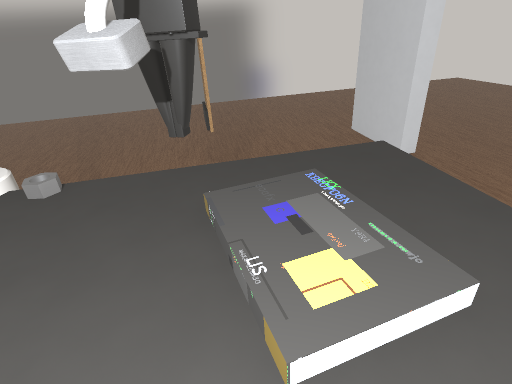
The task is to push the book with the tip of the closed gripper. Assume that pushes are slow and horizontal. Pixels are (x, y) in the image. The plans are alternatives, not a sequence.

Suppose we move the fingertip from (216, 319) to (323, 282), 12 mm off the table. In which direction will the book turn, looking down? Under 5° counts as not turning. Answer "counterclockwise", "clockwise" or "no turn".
counterclockwise

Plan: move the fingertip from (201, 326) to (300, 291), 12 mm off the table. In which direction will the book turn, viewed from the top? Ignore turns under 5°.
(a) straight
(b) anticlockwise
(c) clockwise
b
